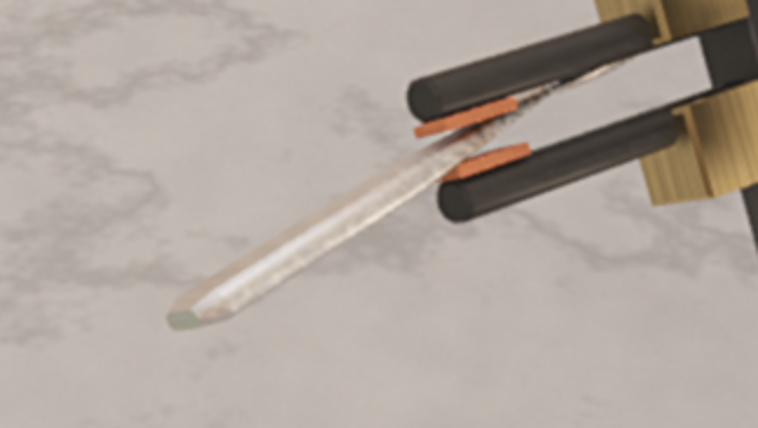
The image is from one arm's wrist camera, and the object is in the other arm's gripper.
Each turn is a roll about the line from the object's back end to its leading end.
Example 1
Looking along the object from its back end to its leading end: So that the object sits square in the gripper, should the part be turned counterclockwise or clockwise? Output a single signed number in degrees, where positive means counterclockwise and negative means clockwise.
0
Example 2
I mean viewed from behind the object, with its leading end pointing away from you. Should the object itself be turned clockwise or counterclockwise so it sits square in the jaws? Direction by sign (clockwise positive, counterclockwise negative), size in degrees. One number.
0
